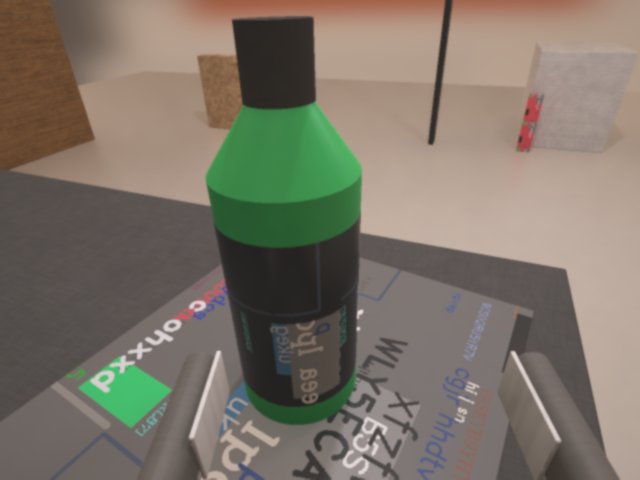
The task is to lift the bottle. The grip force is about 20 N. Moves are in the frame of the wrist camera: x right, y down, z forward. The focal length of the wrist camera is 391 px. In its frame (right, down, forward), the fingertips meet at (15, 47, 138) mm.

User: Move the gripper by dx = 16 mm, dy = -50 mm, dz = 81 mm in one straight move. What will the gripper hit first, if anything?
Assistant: The bottle

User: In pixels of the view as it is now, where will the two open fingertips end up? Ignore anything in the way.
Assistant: (287, 234) and (462, 232)

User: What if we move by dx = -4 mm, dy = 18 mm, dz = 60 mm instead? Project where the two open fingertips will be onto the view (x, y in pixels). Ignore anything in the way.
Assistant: (247, 367) and (440, 368)

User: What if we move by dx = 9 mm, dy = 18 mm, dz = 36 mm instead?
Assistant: (266, 384) and (486, 385)

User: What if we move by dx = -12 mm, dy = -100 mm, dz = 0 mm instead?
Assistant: (192, 91) and (469, 85)

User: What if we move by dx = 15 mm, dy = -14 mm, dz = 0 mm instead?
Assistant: (267, 333) and (545, 333)

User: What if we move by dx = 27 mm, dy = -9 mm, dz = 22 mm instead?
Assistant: (304, 332) and (545, 331)

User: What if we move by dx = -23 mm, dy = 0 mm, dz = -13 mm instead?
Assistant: (144, 385) and (449, 386)

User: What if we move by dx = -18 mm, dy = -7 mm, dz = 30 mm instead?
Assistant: (200, 333) and (428, 333)
